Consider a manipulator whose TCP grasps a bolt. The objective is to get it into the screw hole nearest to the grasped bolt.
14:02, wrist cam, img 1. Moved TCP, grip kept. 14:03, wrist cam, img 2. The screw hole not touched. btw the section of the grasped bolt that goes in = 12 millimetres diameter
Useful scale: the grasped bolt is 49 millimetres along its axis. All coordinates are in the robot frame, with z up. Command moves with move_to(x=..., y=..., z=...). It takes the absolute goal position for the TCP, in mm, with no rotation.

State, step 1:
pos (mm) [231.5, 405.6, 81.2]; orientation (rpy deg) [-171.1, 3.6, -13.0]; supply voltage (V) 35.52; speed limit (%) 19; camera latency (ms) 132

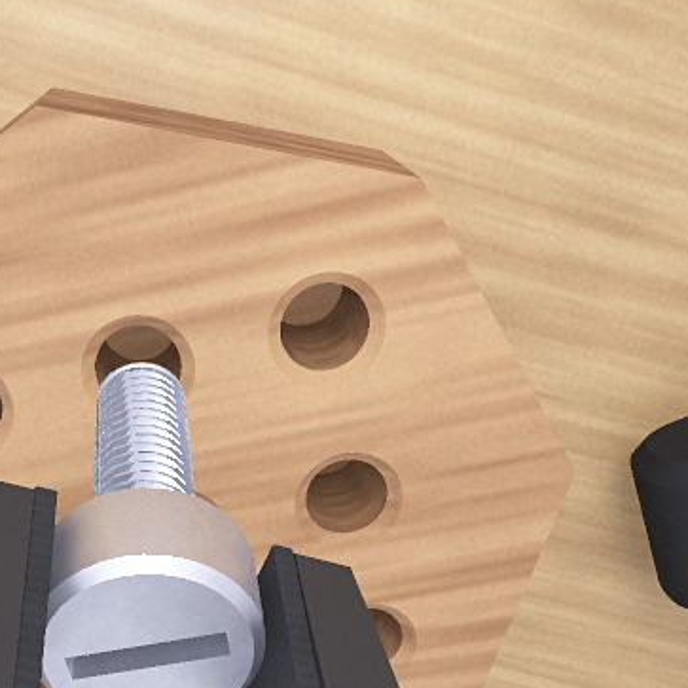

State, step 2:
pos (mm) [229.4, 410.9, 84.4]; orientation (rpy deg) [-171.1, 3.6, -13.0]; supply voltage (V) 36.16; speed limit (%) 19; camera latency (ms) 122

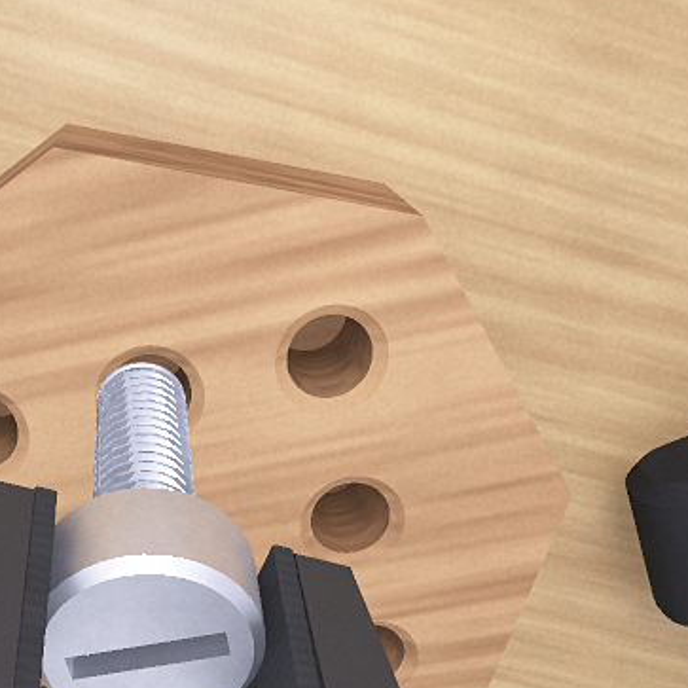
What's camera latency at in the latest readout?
122 ms
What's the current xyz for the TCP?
[229.4, 410.9, 84.4]
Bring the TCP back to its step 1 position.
move_to(x=231.5, y=405.6, z=81.2)
